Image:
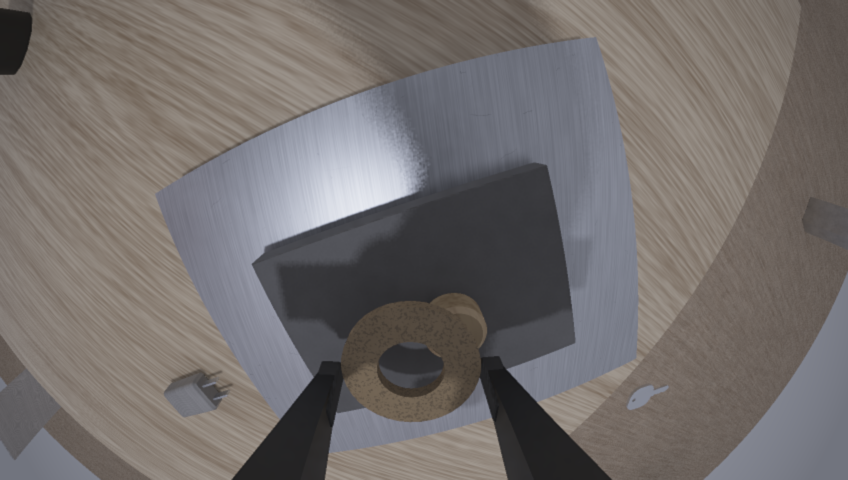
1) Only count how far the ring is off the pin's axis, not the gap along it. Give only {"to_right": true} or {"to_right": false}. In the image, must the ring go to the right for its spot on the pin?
{"to_right": true}
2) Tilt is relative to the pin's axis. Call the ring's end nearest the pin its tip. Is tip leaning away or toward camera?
away
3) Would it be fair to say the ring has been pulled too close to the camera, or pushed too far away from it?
pushed
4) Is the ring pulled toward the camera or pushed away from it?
pushed
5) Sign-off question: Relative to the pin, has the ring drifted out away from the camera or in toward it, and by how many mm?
Out away from the camera, 7.3 mm
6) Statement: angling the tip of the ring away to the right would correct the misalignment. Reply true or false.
false
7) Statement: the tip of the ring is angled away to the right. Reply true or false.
true
